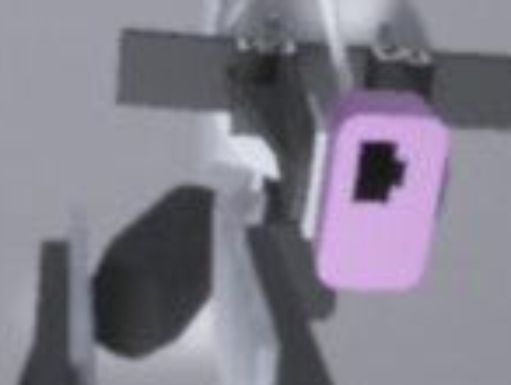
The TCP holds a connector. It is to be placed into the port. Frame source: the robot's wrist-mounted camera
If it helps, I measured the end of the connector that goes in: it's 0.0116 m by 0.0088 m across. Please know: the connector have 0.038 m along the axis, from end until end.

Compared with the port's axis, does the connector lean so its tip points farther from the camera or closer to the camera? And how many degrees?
6° farther
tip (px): x=230, y=199
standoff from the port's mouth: 21.7 mm
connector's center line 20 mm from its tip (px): x=183, y=250

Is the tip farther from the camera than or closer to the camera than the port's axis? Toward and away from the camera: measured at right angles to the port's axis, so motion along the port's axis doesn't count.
closer

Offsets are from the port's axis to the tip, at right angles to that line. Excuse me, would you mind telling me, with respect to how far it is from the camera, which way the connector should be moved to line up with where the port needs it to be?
Farther from the camera
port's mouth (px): x=374, y=172

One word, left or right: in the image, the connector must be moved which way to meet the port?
right

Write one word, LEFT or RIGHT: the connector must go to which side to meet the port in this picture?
RIGHT
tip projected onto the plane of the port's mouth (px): x=230, y=152
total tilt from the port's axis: 18°
